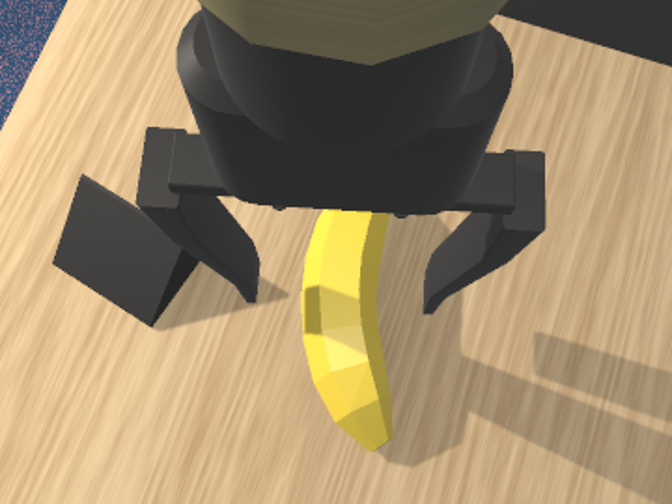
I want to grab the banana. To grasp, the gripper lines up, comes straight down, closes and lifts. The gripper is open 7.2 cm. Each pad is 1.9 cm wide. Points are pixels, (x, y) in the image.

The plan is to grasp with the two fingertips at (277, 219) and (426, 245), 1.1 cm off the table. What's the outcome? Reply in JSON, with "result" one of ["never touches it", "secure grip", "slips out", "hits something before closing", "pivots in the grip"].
{"result": "secure grip"}
